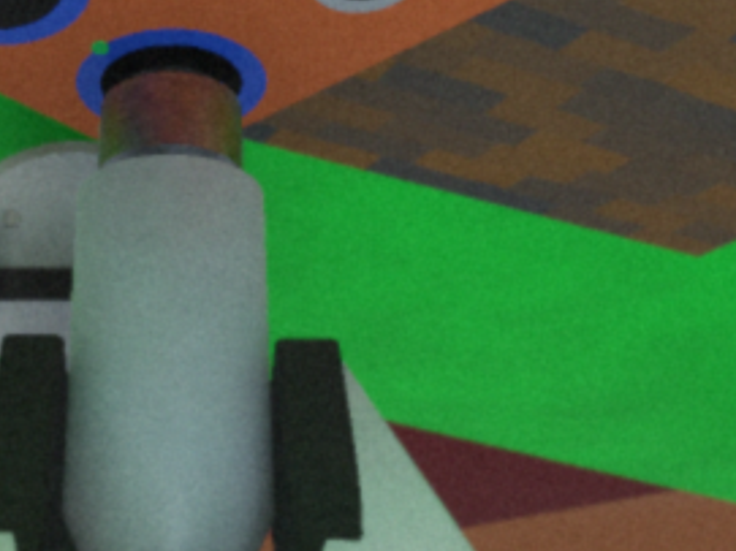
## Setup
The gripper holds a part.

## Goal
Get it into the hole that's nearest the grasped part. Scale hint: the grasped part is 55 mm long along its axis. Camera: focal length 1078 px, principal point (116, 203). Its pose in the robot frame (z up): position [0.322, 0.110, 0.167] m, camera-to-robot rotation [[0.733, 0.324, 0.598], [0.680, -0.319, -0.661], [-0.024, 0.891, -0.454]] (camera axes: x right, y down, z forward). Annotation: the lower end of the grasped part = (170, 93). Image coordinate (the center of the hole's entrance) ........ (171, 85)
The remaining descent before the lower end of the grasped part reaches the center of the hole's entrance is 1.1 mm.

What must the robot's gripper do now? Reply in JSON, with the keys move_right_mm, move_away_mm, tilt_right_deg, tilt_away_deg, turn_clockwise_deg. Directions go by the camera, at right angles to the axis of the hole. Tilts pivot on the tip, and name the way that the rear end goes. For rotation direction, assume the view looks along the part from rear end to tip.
{"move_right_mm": 0.0, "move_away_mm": 0.0, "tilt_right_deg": 0, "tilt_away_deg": 0, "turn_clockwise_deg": 0}
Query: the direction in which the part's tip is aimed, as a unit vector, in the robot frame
[0.00, 0.00, -1.00]
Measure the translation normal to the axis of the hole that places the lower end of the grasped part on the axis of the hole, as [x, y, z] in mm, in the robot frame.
[0.0, 0.0, 0.0]
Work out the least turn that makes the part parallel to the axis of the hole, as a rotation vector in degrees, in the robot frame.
[0, 0, 0]
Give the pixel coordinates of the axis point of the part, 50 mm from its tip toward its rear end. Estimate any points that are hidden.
(167, 534)
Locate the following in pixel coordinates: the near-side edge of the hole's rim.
(171, 43)
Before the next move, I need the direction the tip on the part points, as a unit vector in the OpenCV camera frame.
[0.03, -0.89, 0.45]
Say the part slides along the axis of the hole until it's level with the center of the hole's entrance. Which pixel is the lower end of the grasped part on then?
(170, 85)
